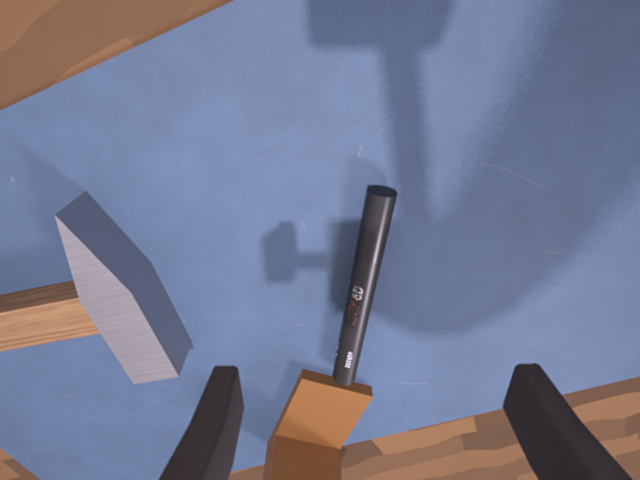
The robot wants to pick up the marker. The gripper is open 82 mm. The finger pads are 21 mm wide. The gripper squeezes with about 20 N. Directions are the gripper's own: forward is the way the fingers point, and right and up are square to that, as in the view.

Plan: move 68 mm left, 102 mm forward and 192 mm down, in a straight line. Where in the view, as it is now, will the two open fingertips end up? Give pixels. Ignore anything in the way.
[203, 453] and [310, 452]

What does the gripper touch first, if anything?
The stepped plastic block
